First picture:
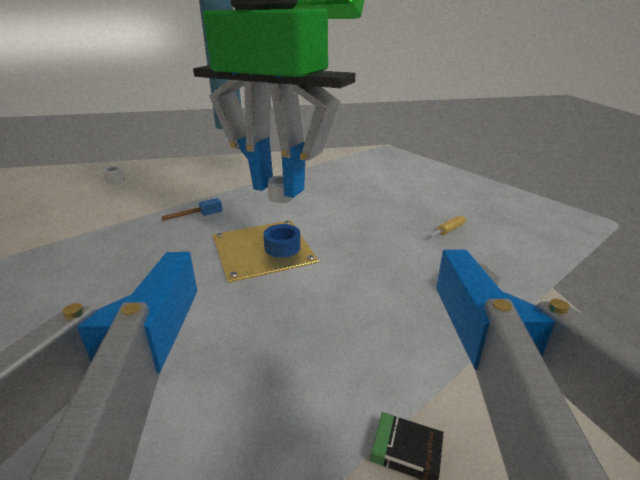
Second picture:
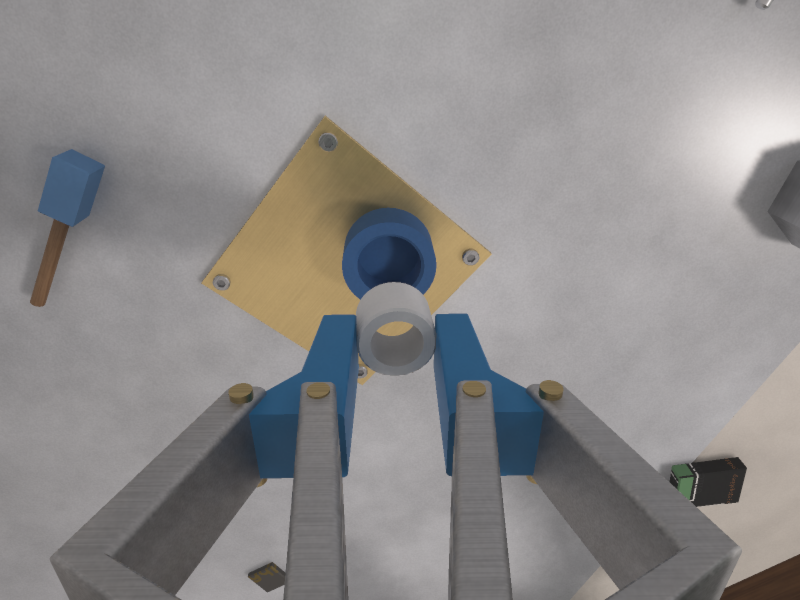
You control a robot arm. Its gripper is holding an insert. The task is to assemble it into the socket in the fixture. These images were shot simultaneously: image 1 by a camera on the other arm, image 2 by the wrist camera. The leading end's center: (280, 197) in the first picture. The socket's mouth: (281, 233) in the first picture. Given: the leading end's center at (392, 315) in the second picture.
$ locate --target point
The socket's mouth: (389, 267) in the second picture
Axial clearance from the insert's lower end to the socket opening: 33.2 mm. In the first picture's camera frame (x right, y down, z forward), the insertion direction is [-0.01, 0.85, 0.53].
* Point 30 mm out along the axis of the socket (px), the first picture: (280, 201)
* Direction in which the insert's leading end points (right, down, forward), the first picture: [-0.05, 0.84, 0.55]
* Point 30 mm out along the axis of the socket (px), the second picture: (391, 312)
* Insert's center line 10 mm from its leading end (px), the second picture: (395, 334)
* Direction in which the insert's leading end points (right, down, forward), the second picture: [-0.09, -0.47, 0.88]
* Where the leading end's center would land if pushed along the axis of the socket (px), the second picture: (390, 265)
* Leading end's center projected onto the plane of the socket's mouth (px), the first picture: (282, 232)

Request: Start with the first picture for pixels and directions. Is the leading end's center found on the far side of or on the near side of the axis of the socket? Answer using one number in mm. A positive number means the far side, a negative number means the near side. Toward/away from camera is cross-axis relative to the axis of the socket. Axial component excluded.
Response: 0.5

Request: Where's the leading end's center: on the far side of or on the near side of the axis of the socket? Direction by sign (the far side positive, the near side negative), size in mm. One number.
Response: 0.5

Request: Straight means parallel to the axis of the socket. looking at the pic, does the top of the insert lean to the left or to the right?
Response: right

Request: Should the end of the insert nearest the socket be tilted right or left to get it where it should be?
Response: right
